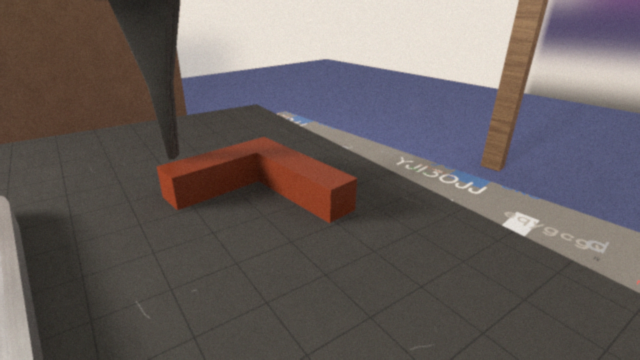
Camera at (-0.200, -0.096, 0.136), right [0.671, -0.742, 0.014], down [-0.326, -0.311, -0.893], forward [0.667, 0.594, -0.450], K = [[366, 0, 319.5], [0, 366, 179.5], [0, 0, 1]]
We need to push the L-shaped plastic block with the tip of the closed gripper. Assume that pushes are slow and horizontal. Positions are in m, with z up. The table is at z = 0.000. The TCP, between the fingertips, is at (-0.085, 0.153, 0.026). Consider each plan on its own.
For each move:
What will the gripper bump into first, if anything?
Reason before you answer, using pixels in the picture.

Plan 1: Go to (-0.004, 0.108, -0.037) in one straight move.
Path of the gripper's tip: (173, 156) to (295, 209)
Height above the table: 0.026 m to -0.037 m
After 0.004 m, a finger hits the L-shaped plastic block at (179, 160).
Answer: The L-shaped plastic block

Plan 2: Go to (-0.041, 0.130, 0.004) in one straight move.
Path of the gripper's tip: (173, 156) to (243, 173)
Height above the table: 0.026 m to 0.004 m
After 0.004 m, a finger hits the L-shaped plastic block at (180, 160).
Answer: The L-shaped plastic block
